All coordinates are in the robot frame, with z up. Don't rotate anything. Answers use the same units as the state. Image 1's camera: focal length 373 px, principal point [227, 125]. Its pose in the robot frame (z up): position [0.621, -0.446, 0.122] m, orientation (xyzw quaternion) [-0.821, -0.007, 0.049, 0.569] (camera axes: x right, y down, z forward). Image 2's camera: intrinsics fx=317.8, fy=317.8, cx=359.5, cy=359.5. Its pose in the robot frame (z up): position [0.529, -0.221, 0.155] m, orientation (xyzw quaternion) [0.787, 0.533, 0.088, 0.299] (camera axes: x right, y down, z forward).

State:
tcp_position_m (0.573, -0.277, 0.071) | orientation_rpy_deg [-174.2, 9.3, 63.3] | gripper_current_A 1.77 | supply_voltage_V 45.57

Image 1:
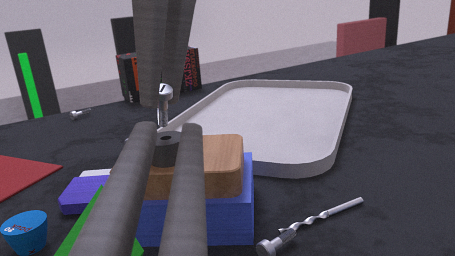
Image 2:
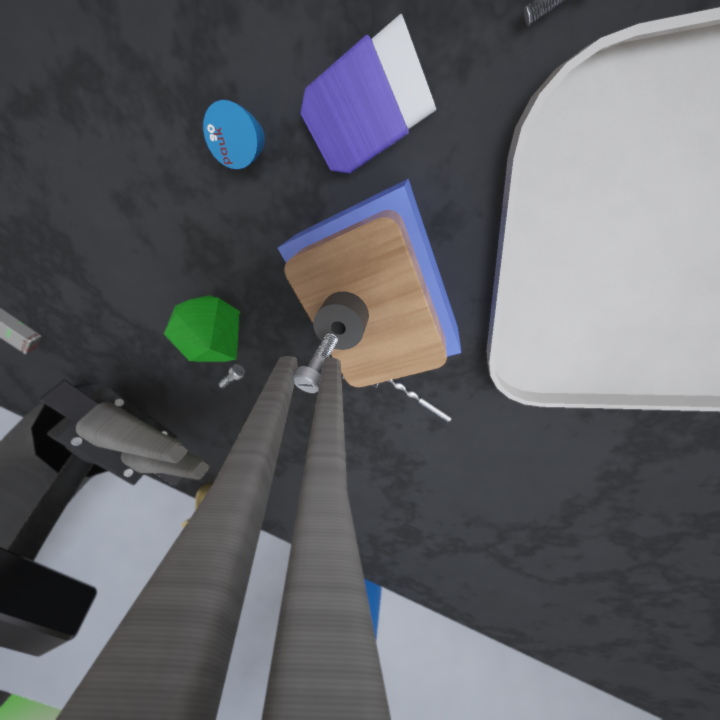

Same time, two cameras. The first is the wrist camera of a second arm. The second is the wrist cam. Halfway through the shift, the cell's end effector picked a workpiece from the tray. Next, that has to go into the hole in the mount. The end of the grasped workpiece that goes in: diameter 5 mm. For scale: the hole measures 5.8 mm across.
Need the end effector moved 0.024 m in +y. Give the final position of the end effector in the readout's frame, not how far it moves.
(0.573, -0.253, 0.071)
